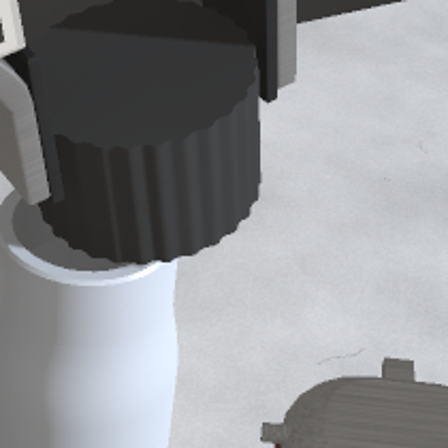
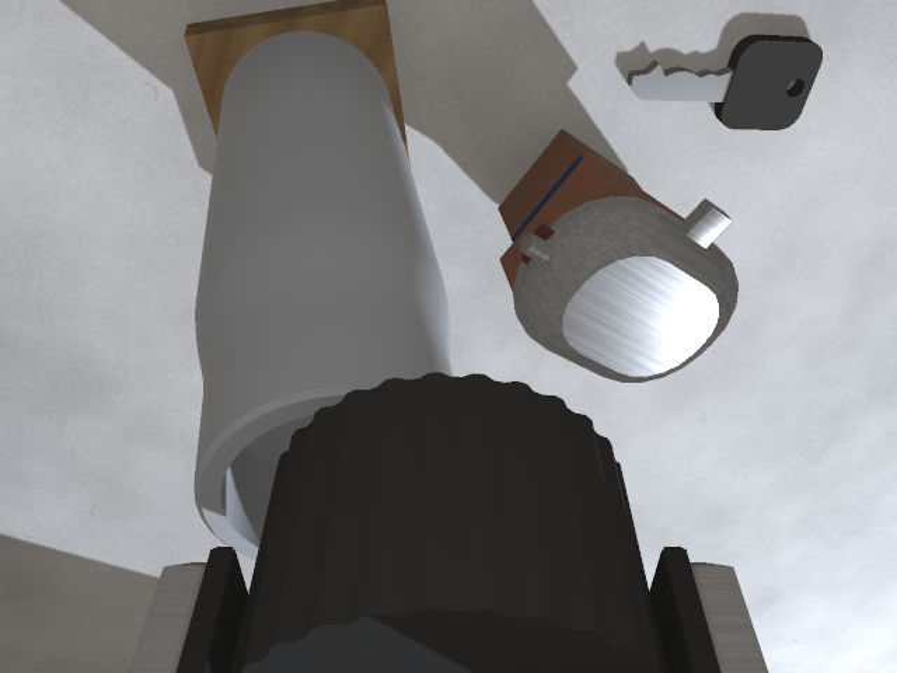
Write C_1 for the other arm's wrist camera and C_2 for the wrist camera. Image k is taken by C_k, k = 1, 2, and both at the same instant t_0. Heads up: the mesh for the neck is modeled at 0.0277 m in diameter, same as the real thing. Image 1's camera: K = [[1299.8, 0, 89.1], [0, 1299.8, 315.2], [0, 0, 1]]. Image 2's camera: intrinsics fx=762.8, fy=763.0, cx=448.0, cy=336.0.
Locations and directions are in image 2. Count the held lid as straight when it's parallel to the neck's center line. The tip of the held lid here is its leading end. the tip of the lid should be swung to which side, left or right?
left
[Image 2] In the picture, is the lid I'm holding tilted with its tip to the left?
No
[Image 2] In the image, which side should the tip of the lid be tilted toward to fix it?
Left
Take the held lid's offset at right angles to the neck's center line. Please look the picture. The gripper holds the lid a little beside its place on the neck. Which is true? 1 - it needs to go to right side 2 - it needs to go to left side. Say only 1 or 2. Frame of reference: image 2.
2
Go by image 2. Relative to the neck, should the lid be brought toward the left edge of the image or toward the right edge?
It should be brought toward the left edge.
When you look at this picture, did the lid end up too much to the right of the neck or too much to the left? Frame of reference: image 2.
right
